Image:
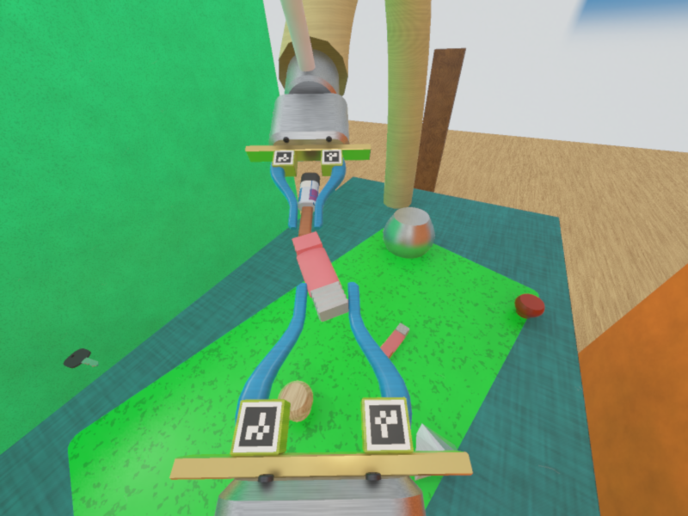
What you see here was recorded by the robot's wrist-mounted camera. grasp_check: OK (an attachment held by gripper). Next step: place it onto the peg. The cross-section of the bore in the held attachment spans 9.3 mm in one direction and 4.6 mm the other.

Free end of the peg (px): (304, 236)
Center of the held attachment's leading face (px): (305, 241)
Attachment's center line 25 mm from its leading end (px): (317, 270)
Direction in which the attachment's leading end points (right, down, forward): [-0.36, -0.70, 0.62]
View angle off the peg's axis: 50 degrees
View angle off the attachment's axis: 45 degrees
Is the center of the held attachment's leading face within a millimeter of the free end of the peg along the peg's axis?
No
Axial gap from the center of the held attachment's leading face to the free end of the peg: 13.5 mm
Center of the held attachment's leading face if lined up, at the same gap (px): (302, 252)
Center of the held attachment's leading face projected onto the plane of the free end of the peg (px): (307, 225)
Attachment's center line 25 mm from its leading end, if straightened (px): (302, 275)
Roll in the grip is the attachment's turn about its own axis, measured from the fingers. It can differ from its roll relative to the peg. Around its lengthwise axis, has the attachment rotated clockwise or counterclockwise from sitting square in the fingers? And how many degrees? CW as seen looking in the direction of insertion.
2 degrees counterclockwise
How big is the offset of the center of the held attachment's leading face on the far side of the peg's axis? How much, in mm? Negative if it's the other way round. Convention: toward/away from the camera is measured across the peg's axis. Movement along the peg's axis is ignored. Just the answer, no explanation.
-11.8
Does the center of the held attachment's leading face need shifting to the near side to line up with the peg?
No
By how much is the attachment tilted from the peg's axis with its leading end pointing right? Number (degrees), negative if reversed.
-19
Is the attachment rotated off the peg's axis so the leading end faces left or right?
Left
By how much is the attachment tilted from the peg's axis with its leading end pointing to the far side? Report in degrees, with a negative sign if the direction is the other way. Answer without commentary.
10
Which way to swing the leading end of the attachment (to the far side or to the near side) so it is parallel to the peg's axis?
Near side
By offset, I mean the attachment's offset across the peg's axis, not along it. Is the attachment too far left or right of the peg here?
right
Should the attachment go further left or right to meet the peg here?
left
